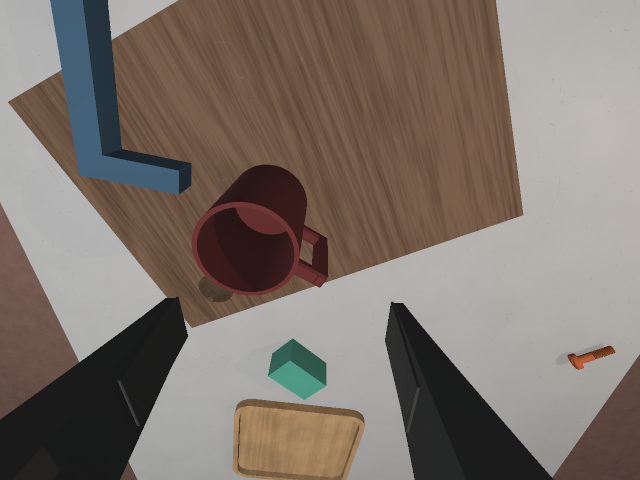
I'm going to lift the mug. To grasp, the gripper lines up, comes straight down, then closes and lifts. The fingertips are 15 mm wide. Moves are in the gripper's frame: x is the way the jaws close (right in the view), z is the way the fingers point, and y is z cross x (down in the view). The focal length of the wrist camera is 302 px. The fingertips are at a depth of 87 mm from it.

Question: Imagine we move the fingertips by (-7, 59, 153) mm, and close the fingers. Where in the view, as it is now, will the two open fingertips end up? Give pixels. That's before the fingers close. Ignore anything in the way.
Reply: (266, 245) and (337, 246)

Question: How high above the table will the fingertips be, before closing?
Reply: 64 mm

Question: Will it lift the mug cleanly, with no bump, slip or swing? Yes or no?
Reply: Yes
